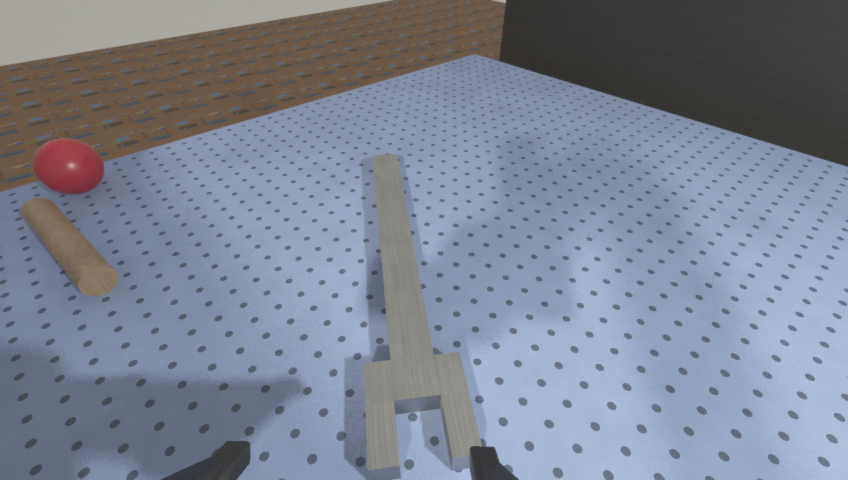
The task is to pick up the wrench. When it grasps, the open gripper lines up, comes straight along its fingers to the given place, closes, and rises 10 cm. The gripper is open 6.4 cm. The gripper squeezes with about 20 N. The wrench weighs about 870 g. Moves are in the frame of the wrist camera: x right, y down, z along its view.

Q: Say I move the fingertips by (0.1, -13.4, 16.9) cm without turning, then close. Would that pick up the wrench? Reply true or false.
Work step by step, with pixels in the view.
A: Open fingertips: (352, 137) and (444, 138)
Their height above the table: 7.9 cm
Way in: clear.
Between the pads: nothing. They close 8.2 cm to the side of it.
Answer: false

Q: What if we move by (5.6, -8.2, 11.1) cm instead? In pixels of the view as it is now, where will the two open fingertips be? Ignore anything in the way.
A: (432, 204) and (547, 205)

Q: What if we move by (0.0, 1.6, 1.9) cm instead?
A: (273, 470) and (462, 474)

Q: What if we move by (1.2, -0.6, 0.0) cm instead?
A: (293, 431) and (512, 435)
